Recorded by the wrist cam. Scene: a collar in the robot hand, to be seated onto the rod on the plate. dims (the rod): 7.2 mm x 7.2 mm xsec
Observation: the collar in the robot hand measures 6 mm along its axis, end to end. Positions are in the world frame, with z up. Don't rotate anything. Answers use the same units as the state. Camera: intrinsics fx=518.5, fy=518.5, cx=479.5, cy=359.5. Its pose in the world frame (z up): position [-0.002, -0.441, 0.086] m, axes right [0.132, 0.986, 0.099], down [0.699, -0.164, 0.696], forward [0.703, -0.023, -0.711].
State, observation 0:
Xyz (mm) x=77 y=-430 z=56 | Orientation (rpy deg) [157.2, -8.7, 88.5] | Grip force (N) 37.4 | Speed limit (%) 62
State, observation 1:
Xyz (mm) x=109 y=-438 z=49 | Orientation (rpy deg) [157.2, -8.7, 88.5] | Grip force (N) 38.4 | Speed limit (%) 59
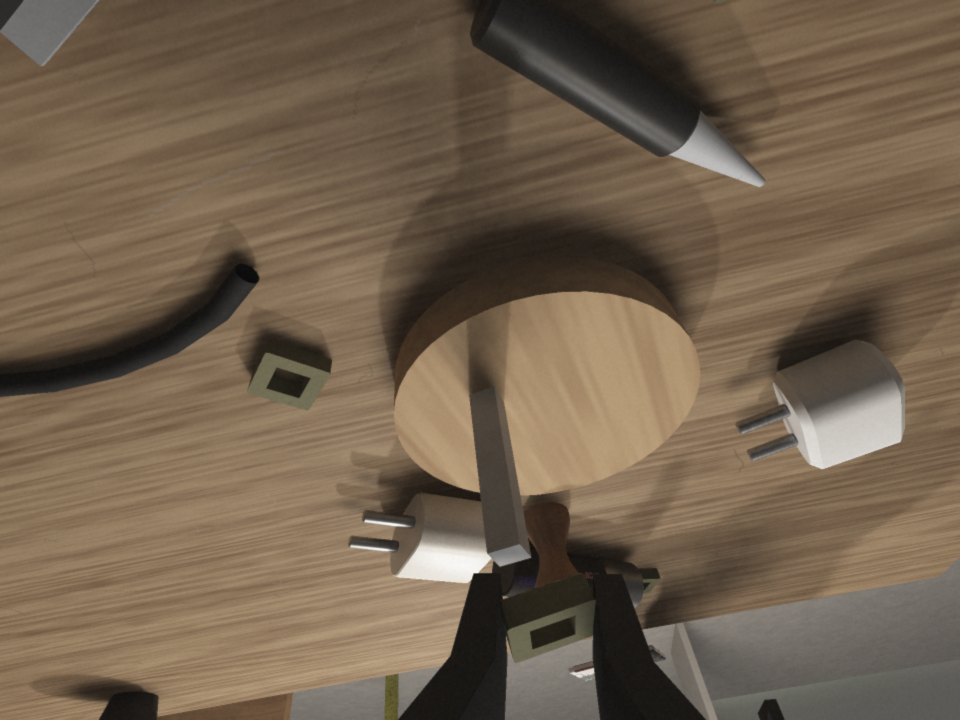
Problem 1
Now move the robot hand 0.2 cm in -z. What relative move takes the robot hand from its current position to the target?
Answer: x=0 y=0 z=-2

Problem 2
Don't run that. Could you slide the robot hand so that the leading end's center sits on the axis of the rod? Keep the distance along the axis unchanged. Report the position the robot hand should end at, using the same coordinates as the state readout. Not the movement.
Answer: x=106 y=-443 z=49
